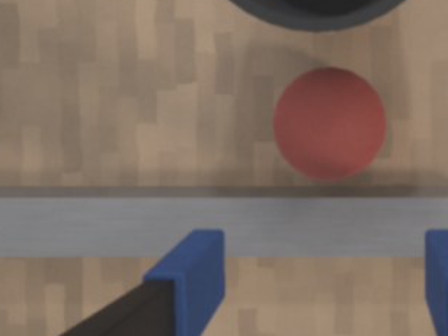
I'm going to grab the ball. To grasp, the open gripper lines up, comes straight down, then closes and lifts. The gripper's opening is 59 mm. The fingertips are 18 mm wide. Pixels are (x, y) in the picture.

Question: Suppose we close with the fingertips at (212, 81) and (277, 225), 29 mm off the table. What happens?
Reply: The fingers miss it, and close on air.
